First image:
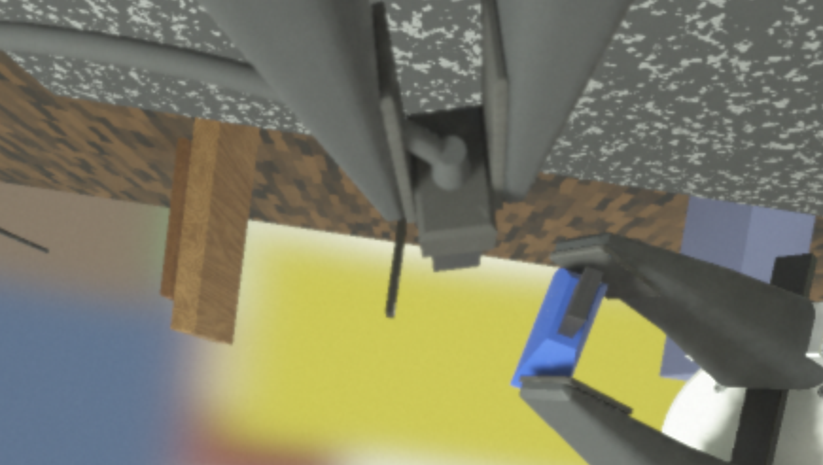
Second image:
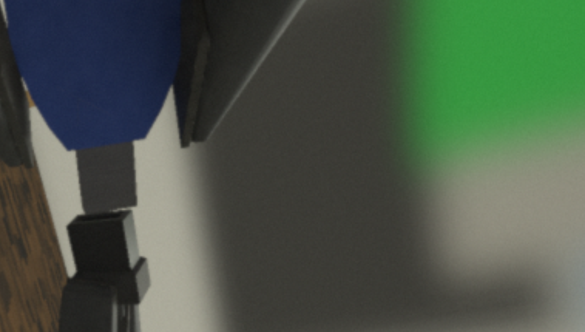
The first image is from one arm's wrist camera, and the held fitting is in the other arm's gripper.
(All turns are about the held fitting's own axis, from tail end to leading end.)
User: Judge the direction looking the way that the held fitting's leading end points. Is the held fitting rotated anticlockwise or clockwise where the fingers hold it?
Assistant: anticlockwise

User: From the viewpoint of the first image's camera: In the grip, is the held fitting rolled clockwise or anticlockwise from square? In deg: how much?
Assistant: 7.5 degrees clockwise

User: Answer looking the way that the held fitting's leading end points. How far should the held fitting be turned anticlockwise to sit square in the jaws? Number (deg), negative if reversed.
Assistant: -7.5

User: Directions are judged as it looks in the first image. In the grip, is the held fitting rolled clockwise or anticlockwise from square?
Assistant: clockwise
